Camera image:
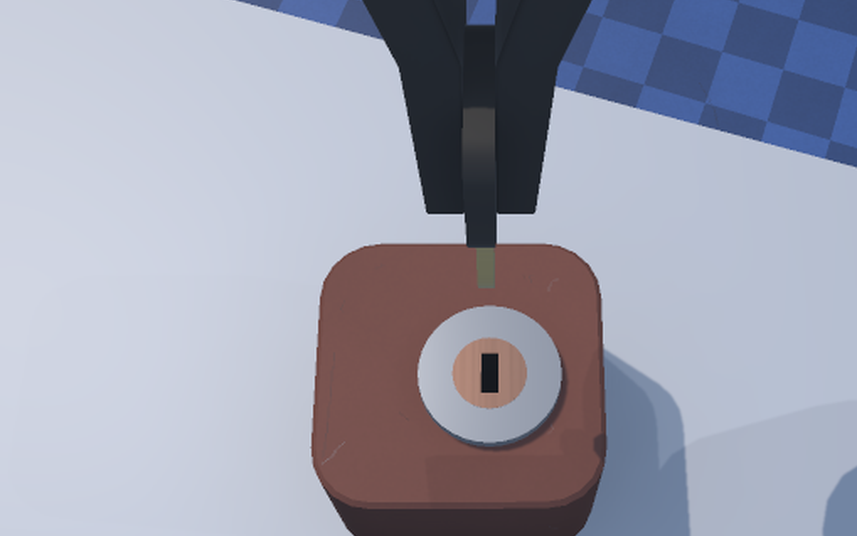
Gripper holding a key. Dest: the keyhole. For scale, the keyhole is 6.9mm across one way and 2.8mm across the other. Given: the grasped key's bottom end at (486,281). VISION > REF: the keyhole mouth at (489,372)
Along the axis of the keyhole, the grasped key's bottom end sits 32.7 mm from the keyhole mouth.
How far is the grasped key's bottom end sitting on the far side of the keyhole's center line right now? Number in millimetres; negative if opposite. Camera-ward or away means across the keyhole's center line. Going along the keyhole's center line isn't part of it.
2

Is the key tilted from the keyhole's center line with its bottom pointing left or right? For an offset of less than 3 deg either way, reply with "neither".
neither

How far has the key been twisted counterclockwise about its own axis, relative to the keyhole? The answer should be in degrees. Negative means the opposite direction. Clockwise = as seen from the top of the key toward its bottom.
0
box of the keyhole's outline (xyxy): [481, 352, 498, 392]
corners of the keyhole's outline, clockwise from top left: (481,353), (498,352), (498,392), (481,392)
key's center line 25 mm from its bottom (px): (483,201)
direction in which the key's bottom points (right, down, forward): [0.00, 0.39, 0.92]
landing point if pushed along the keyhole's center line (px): (489,359)
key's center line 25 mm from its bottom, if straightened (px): (483,201)
